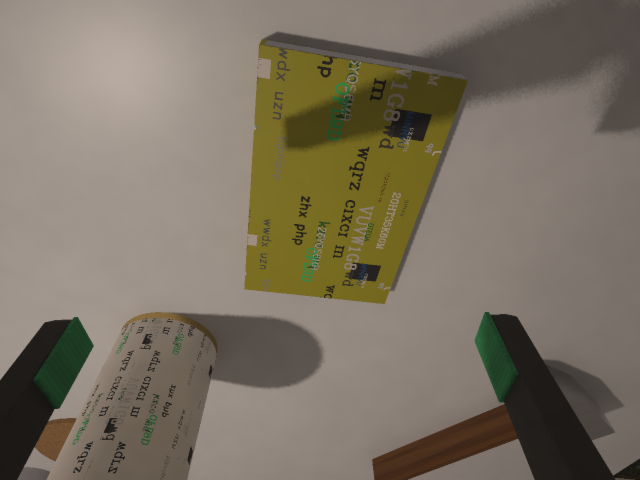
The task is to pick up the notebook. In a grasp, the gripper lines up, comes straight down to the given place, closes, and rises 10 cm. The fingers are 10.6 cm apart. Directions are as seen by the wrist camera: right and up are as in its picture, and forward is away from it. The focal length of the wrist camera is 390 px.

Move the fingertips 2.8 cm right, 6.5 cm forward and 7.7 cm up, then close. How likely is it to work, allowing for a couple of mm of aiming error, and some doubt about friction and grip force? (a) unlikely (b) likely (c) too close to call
b

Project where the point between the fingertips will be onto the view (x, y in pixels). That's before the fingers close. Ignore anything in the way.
(361, 119)

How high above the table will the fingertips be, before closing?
0.7 cm
